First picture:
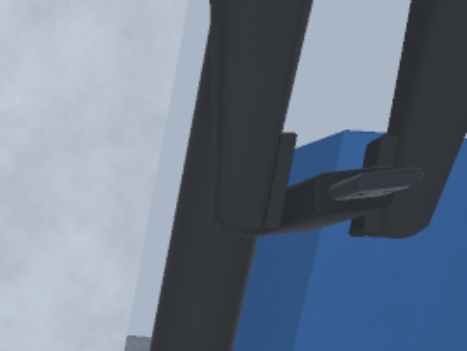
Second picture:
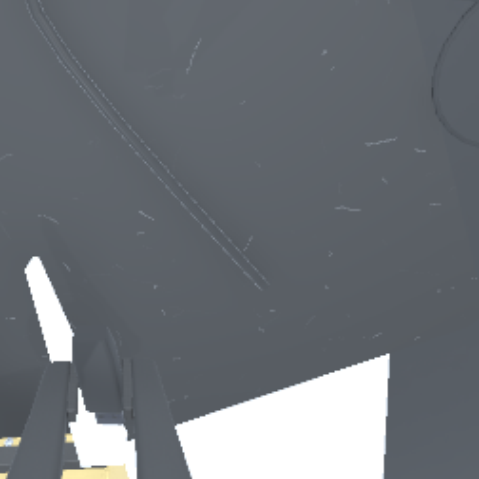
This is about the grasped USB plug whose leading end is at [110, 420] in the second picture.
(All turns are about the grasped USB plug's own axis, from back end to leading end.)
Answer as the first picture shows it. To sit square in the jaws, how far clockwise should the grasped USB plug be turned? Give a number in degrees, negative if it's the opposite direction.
10

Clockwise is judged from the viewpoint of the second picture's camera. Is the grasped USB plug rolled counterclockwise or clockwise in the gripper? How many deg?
10 degrees clockwise

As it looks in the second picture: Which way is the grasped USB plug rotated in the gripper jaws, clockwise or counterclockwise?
Clockwise

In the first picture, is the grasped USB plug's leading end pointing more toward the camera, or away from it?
Toward
